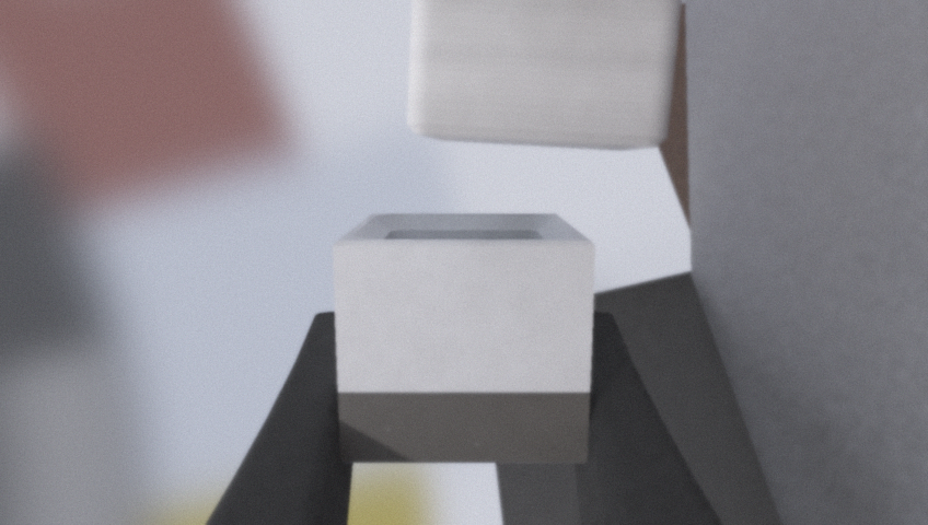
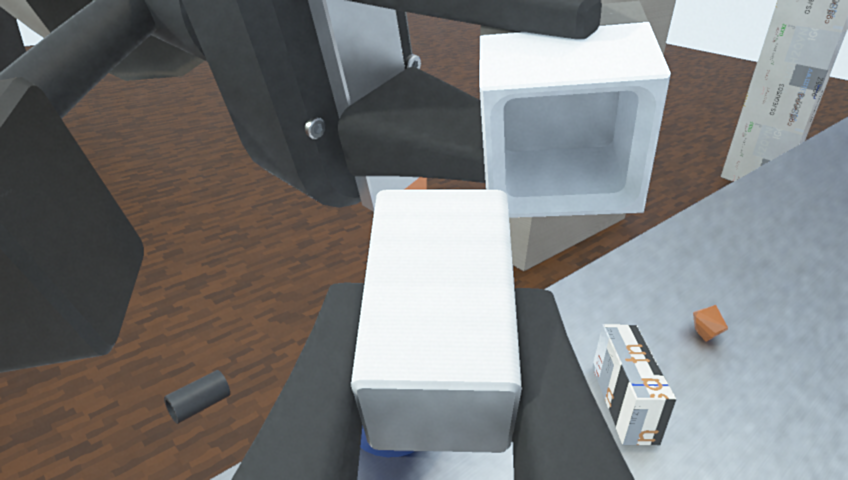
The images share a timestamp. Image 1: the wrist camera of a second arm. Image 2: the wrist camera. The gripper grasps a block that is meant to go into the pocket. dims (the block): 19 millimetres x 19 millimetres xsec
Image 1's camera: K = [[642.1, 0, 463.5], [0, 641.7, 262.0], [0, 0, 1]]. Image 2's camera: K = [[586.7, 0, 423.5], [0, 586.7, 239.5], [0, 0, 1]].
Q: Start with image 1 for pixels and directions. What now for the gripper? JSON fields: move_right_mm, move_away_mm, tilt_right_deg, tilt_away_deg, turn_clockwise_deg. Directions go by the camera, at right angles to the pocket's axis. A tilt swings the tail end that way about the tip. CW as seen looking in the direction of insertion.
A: {"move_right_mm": -6.7, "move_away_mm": 19.6, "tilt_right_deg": -3, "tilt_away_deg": -1, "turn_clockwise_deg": -5}

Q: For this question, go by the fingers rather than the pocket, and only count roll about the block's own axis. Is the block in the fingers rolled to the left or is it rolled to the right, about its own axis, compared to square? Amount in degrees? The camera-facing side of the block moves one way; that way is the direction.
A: 2° right

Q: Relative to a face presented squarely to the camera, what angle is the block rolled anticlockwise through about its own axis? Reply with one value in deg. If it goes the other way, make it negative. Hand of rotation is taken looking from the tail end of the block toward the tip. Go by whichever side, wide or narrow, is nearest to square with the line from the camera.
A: 1
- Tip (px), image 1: (532, 143)
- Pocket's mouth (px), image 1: (463, 224)
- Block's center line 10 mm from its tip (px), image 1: (541, 22)
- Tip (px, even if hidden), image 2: (442, 230)
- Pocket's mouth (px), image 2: (568, 156)
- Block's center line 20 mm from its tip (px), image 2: (439, 341)
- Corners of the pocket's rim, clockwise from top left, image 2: (503, 106), (643, 97), (626, 200), (506, 205)
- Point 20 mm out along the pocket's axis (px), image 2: (583, 249)
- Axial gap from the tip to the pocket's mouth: 9.6 mm
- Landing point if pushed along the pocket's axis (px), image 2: (445, 190)
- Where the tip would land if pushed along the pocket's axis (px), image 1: (529, 253)
